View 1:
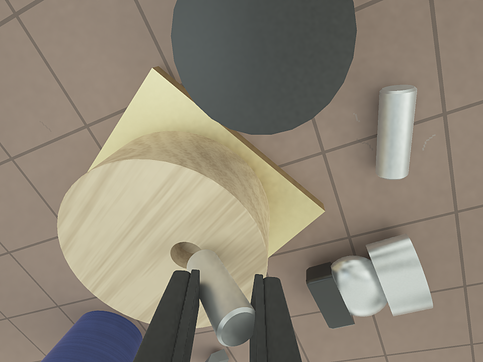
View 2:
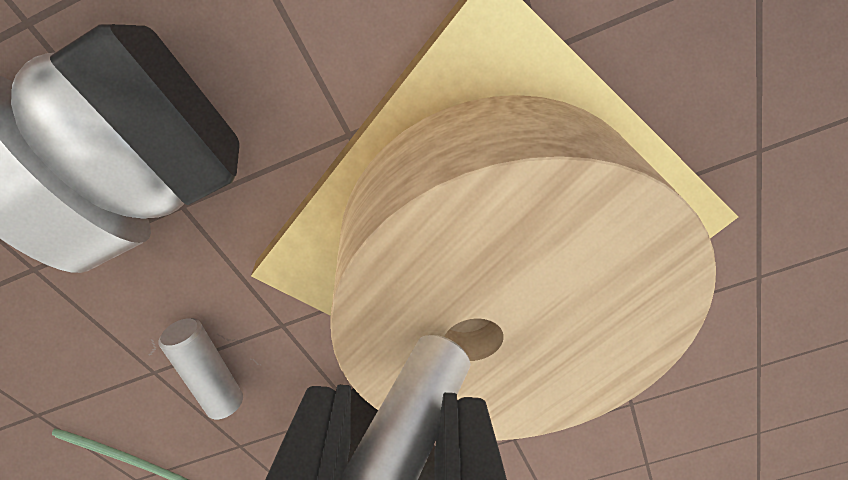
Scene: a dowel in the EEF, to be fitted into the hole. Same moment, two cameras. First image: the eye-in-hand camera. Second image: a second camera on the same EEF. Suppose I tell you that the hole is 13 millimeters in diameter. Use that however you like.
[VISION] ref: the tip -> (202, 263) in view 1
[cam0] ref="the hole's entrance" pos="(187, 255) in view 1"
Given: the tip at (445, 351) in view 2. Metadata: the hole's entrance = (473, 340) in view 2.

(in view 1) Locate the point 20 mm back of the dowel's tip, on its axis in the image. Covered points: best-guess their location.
(221, 296)

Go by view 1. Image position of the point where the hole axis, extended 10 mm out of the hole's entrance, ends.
(179, 275)

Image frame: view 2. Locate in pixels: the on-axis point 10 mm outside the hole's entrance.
(481, 378)

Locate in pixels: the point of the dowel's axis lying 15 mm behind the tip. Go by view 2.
(412, 414)

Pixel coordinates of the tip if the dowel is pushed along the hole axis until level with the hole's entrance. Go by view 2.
(443, 340)

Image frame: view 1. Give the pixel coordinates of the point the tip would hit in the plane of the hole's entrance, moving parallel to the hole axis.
(204, 258)

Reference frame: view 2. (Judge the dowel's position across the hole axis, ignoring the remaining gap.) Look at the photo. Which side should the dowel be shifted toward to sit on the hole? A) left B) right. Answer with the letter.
B

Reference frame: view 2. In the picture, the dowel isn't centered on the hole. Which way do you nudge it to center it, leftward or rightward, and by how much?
Rightward, 6.2 mm

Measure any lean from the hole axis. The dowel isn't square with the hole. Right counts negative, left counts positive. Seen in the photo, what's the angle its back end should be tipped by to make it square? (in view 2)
-31°

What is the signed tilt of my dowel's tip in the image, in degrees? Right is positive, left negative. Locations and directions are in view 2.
31°

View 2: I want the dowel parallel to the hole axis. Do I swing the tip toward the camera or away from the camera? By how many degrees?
6° away

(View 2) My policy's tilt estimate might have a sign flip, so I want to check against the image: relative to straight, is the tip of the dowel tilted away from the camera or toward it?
The tip is tilted toward the camera.

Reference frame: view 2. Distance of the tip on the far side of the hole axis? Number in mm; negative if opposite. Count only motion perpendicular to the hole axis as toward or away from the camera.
-1.4
